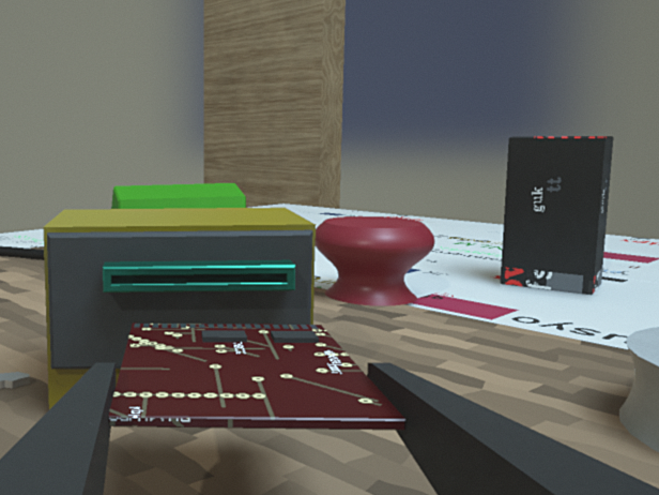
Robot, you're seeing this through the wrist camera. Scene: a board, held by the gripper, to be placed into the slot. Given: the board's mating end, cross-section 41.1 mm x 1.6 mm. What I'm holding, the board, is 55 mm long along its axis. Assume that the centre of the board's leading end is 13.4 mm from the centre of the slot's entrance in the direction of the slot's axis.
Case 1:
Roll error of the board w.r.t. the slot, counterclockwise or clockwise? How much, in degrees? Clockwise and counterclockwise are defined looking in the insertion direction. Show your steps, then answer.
Across its leading end, its midline runs from x=133, y=326 to x=320, y=328
Matched to the slot, that would run from x=133, y=327 to x=320, y=327
So it's rolled about 1° clockwise
=> Clockwise, 1 degree

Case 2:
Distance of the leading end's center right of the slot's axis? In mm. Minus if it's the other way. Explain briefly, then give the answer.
Leading end at x=226, y=327, slot at x=199, y=279
Gap along the axis ≈ 13.4 mm
Pushed straight in, it lands at x=220, y=311
Its miss has a component of 21.6 px right
Scale that way ≈ 4.21 px/mm
Offset = 21.6 / 4.21 = 5.1 mm
=> 5.1

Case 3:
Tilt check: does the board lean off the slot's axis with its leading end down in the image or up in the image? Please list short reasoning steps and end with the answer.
Leading end at x=226, y=327
50 mm back along its center line: x=252, y=410
If it were straight, that would be at x=262, y=423
The difference has a component of 12.8 px up in the image
At about 6.53 px/mm, that's 12.8 / 6.53 = 2.0 mm
Its rear end leans asin(2.0 / 50) = 2° that way, so its leading end points down in the image
=> Down

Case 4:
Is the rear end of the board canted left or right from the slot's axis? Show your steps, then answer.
Leading end at x=226, y=327
50 mm back along its center line: x=252, y=410
If it were straight, that would be at x=262, y=423
The difference has a component of 10.4 px left
At about 6.85 px/mm, that's 10.4 / 6.85 = 1.5 mm
Its rear end leans asin(1.5 / 50) = 2° that way, so its leading end points right
=> Left

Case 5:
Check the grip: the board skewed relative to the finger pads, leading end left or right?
Right

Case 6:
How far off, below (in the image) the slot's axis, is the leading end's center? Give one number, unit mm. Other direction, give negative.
7.9

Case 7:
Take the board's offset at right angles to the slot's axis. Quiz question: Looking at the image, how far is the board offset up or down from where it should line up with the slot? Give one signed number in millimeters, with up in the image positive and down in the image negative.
-7.9 mm

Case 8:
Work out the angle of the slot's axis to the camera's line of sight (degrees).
13 degrees

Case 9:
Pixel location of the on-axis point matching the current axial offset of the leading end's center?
x=203, y=292
